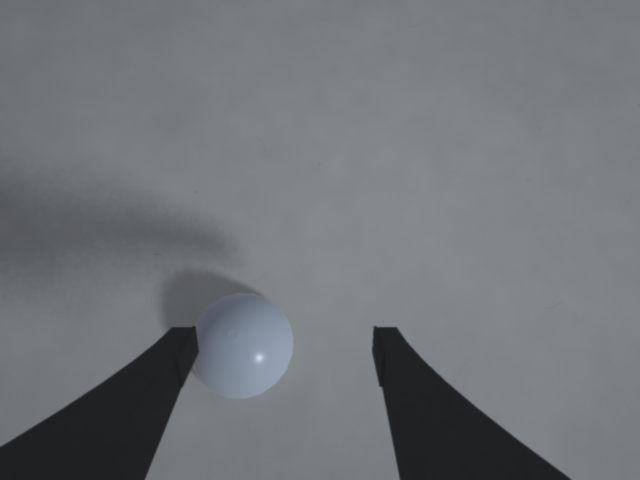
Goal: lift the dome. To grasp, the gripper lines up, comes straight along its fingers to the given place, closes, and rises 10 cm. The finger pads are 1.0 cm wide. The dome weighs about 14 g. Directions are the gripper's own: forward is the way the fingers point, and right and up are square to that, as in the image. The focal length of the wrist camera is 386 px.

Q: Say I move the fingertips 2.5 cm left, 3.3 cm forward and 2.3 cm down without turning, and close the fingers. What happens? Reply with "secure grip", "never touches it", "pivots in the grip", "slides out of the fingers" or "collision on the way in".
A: secure grip
